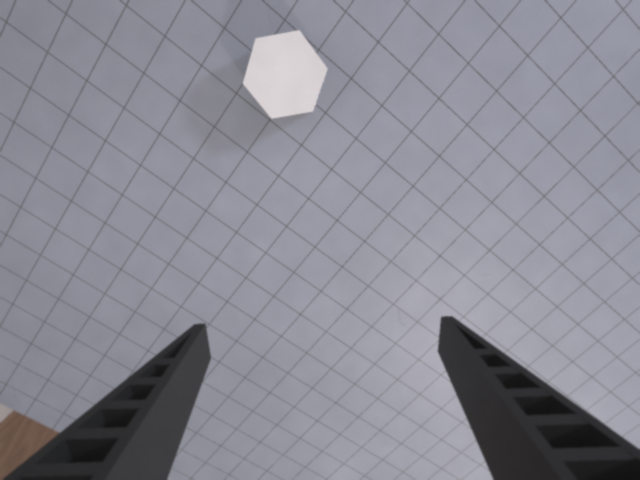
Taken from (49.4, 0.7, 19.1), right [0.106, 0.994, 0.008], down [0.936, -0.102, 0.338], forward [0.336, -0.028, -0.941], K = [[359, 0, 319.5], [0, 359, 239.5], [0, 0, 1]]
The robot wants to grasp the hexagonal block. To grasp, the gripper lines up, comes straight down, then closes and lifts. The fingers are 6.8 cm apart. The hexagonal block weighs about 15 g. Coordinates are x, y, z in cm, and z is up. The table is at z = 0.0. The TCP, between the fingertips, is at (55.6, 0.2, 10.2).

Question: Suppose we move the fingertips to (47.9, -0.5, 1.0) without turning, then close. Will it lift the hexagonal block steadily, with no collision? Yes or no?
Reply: Yes

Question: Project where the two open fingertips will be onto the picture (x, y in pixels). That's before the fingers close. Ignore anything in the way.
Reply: (215, 83) and (362, 78)

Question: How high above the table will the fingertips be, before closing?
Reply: 1.0 cm
